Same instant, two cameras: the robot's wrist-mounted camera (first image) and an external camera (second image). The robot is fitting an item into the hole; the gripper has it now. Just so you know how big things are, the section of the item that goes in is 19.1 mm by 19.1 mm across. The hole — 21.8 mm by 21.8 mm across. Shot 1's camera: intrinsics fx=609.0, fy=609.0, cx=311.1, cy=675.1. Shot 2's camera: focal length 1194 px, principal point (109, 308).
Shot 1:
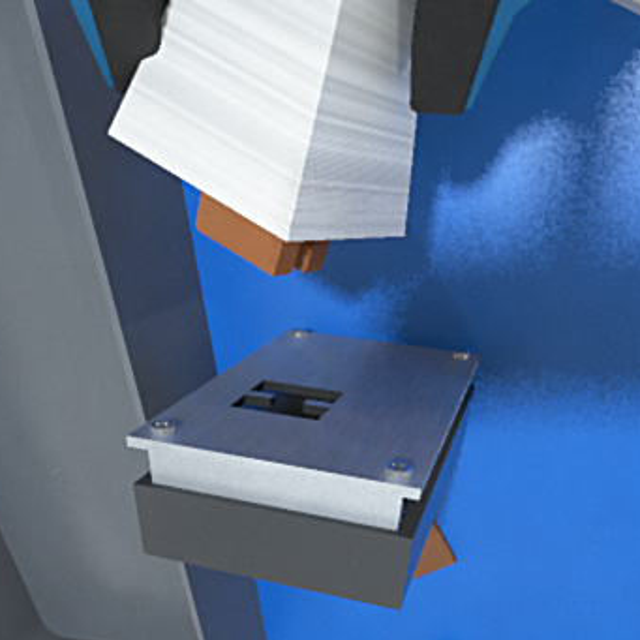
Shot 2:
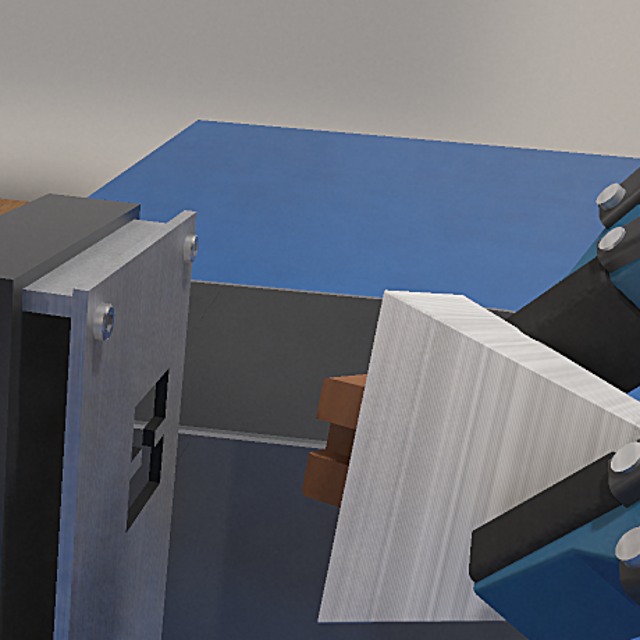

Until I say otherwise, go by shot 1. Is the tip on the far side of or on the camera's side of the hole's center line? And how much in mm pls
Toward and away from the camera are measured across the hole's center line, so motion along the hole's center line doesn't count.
5 mm to the camera's side

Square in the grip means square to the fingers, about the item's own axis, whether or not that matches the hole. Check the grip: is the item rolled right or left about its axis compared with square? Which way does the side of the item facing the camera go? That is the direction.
left

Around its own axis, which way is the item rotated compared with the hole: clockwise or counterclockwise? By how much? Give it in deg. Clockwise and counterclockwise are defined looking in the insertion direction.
12 degrees clockwise

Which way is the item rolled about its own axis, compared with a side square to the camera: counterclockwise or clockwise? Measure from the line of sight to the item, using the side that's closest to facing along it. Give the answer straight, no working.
clockwise

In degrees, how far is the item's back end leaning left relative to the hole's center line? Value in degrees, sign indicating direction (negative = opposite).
-17

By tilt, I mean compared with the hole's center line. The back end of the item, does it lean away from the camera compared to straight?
No
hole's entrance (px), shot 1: (288, 399)
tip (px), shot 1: (260, 251)
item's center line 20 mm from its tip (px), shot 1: (291, 128)
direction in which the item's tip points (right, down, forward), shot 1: [-0.34, 0.63, 0.70]
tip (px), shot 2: (335, 431)
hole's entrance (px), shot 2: (148, 447)
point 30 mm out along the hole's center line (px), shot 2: (327, 478)
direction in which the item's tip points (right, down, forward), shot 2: [-0.82, -0.20, 0.54]
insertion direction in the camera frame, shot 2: [-0.95, -0.14, 0.27]
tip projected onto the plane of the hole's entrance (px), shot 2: (157, 402)
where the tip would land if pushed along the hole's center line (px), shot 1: (261, 404)

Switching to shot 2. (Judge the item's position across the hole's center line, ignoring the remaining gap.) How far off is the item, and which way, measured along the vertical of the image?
8 mm toward the top

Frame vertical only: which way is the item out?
Toward the top

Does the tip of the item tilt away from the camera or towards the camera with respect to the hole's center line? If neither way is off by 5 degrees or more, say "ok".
away

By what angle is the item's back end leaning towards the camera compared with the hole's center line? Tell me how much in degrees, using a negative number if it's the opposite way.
17

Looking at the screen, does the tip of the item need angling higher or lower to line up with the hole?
Lower
